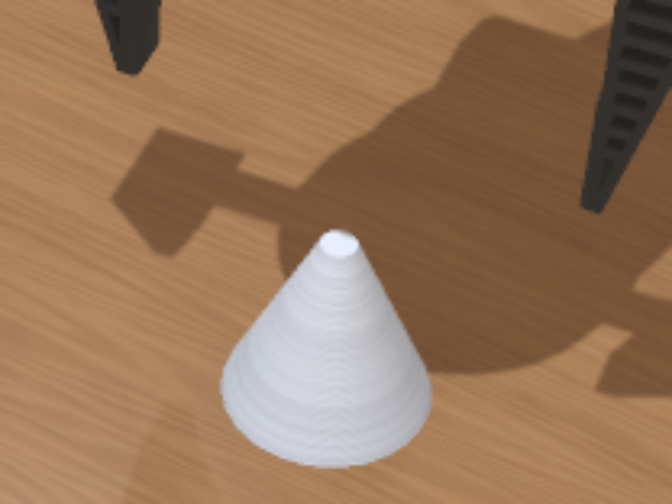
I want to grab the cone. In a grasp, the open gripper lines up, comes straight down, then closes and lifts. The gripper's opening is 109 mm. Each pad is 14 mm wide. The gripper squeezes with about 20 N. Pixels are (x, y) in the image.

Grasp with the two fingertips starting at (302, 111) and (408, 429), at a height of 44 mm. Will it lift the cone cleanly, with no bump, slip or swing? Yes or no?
Yes
